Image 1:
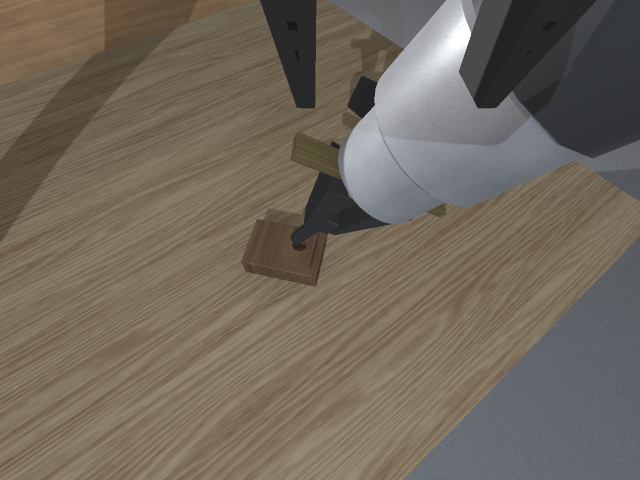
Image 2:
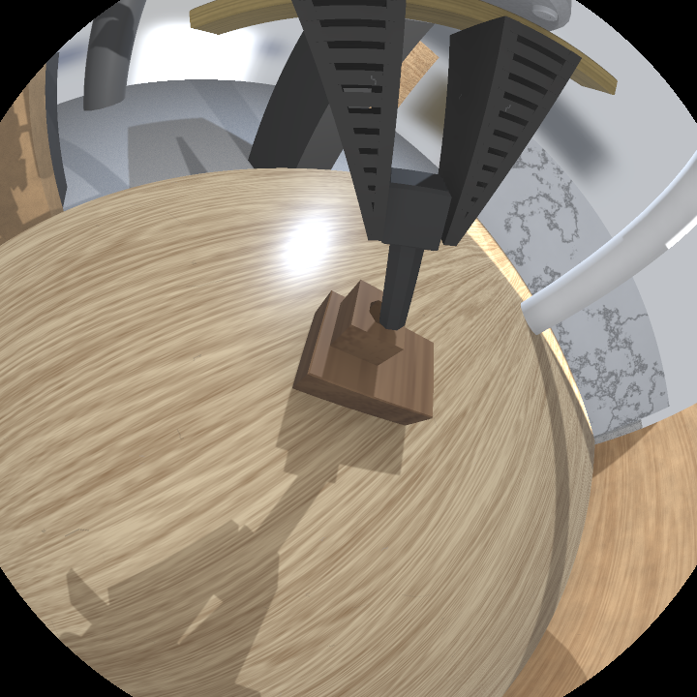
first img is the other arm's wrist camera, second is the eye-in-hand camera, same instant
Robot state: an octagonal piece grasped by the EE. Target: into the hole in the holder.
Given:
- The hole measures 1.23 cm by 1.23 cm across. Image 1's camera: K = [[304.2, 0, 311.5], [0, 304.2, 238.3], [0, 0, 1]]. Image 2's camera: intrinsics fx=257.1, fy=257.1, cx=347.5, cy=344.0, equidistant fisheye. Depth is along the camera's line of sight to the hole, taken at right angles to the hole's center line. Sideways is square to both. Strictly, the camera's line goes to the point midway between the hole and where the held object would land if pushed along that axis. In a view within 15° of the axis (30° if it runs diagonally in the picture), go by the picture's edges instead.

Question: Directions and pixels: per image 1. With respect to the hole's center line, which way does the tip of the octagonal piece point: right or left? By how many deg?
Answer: left, 26 degrees
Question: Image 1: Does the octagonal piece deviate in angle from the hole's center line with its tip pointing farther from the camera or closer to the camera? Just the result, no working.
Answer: farther
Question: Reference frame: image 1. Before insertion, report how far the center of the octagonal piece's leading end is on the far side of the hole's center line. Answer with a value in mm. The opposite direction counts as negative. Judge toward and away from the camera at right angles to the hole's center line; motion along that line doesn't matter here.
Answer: 4.6
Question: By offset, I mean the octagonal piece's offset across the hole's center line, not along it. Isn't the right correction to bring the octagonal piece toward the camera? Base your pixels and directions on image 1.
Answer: Yes
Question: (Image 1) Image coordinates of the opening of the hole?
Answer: (299, 244)
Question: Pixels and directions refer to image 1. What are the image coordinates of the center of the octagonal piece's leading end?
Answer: (296, 238)
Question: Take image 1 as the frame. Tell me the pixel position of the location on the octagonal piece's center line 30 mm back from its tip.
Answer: (312, 226)
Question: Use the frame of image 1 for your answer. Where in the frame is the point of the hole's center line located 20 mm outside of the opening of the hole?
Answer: (298, 232)
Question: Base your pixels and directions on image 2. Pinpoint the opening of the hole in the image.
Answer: (382, 313)
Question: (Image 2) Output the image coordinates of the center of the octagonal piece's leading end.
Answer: (392, 320)
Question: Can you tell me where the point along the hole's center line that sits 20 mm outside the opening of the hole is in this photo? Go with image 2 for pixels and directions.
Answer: (411, 287)
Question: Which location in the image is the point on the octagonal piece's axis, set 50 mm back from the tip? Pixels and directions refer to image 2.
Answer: (412, 211)
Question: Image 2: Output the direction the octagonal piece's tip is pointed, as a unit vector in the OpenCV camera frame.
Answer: [0.00, 0.56, 0.83]
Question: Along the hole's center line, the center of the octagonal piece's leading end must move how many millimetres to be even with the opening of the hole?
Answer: 2.5 mm
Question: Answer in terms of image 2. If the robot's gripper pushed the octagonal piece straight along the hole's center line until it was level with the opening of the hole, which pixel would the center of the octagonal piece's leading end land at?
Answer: (388, 323)
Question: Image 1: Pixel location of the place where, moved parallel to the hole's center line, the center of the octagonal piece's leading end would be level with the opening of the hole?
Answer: (296, 240)
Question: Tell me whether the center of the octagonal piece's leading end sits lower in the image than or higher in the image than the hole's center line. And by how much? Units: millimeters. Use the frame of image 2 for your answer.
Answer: lower, 5.2 mm
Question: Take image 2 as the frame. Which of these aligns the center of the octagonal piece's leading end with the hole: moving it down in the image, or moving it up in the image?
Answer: up
